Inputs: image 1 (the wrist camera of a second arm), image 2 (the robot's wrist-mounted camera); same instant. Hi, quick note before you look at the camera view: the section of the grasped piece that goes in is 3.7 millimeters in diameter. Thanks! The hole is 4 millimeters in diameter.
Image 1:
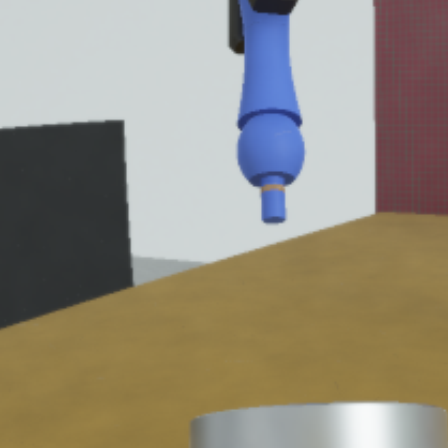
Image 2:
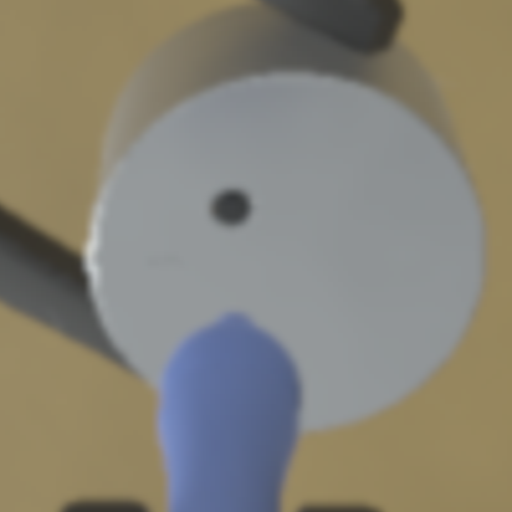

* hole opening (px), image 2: [232, 208]
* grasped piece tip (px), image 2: [234, 331]
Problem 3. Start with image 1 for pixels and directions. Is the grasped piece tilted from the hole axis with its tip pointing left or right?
right
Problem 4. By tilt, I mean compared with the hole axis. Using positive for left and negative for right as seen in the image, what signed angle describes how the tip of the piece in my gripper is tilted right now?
-2°
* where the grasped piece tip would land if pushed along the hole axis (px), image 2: [230, 191]
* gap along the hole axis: 29.8 mm
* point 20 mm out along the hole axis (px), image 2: [234, 299]
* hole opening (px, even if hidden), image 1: [291, 415]
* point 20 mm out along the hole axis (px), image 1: [287, 282]
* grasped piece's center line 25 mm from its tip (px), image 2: [226, 479]
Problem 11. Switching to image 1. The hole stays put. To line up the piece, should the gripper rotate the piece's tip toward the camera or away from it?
Rotate the tip 3° toward the camera.
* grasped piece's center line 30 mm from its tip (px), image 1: [266, 52]
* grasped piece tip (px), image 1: [274, 220]
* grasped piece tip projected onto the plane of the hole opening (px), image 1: [279, 414]
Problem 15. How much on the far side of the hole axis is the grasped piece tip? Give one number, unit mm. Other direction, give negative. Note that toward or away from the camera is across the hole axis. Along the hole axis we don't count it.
-0.6
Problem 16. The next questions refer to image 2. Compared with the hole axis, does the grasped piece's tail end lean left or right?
left
